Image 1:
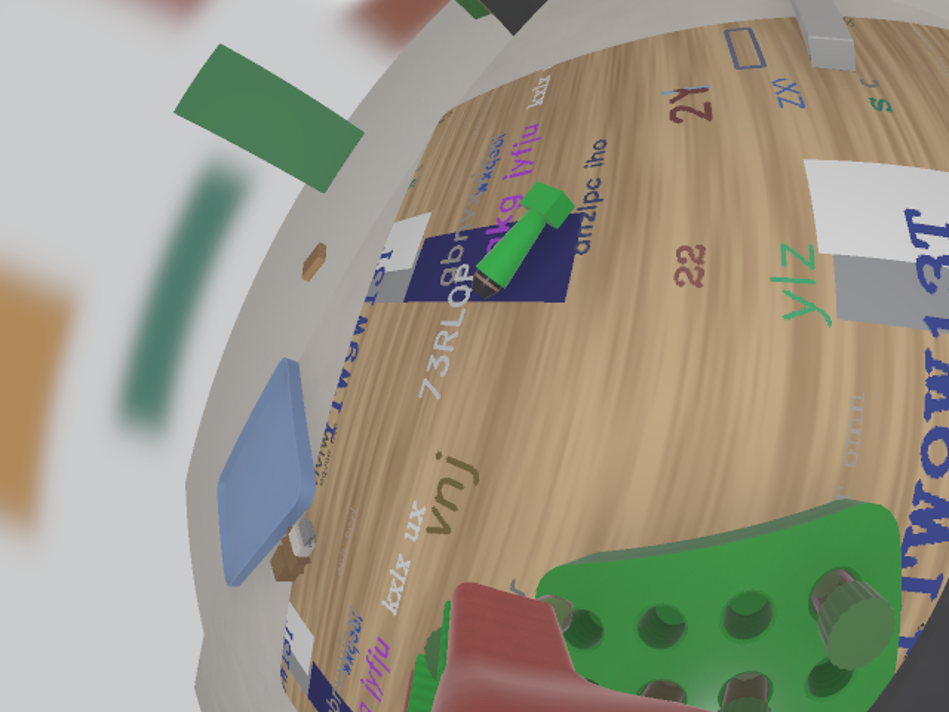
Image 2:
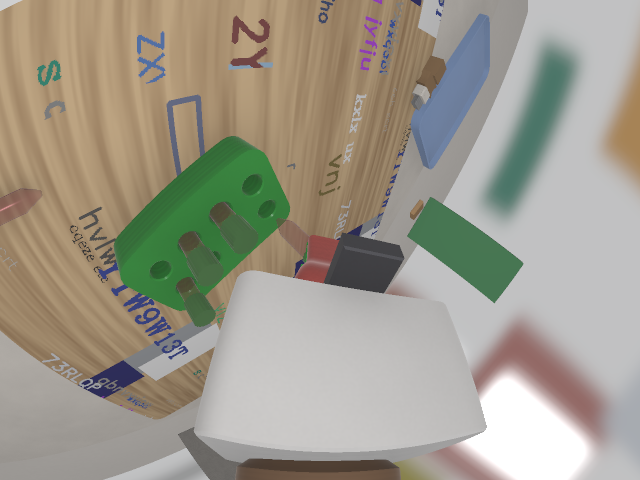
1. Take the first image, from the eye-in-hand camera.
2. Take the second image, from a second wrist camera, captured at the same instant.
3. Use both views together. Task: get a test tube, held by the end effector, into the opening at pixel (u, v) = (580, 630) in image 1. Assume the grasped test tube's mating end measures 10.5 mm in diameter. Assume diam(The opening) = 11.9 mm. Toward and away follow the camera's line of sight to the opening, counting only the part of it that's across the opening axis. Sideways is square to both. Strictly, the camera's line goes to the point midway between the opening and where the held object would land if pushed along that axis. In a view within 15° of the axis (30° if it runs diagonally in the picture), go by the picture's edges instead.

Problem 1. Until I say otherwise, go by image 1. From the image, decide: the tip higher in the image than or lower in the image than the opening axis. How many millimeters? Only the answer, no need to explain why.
Higher, 7.8 mm
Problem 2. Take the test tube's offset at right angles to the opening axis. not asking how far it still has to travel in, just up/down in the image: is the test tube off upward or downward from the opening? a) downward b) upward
b
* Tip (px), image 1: x=568, y=605
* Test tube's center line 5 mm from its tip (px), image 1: x=559, y=610
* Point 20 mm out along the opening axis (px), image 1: x=541, y=657
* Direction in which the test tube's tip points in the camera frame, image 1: [0.61, 0.31, 0.73]
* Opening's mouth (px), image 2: x=267, y=210
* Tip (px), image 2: x=278, y=219
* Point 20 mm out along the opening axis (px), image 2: x=289, y=229
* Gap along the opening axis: 3.5 mm
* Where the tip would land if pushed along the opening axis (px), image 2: x=274, y=216
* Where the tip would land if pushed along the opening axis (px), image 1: x=573, y=602
